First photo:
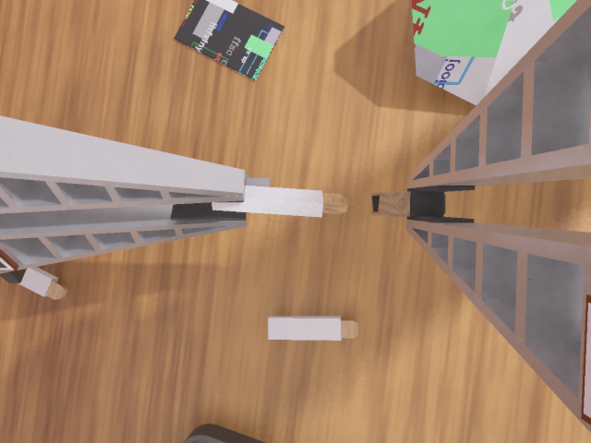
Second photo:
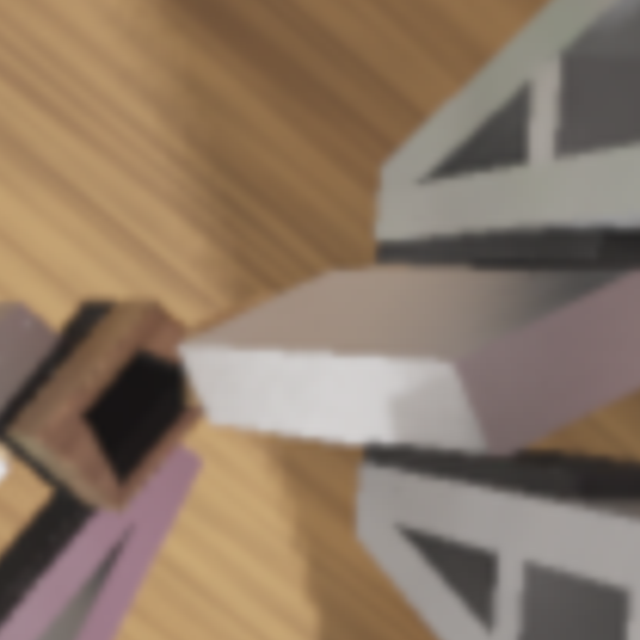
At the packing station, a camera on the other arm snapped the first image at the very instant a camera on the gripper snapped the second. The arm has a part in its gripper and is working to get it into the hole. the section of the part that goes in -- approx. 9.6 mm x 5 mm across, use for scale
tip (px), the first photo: (346, 205)
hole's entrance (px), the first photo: (375, 203)
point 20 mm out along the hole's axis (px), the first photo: (321, 203)
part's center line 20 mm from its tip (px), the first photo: (294, 201)
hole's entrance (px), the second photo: (139, 406)
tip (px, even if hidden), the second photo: (221, 343)
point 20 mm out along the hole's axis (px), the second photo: (216, 417)
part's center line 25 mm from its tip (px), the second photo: (367, 351)
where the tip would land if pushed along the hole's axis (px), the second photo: (183, 341)
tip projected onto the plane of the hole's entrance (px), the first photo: (371, 205)

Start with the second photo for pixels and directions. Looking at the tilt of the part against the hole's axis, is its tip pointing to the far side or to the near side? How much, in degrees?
4° to the near side

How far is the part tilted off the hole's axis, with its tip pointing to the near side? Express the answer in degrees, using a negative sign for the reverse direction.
+4

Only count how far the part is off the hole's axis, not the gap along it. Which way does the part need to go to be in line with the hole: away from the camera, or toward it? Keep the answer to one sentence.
It needs to go toward the camera.

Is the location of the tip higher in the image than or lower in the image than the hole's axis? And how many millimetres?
5.2 mm higher

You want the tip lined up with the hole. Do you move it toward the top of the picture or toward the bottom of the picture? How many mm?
5.2 mm down

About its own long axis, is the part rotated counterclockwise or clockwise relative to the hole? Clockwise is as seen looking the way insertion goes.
clockwise

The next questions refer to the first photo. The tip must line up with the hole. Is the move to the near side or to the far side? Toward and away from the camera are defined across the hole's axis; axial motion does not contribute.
near side
